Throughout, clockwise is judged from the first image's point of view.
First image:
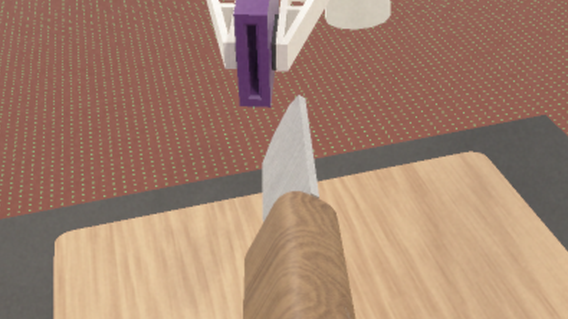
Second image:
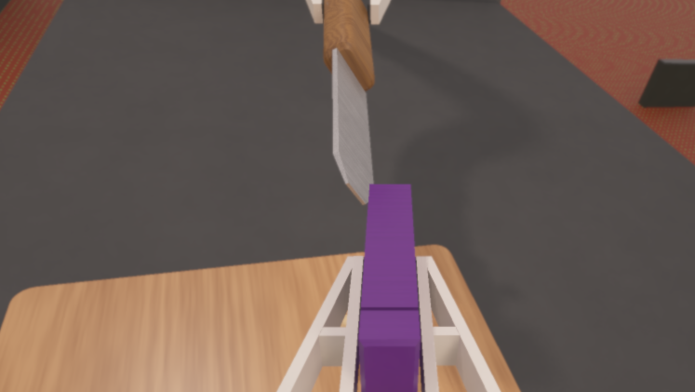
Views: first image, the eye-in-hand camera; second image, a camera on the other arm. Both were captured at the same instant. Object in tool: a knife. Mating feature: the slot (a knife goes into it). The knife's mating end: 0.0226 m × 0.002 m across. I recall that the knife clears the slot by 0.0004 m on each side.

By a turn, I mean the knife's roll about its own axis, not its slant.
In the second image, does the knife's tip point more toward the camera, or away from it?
Toward
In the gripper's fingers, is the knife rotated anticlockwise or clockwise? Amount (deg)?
28° clockwise
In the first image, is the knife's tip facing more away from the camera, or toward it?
Away
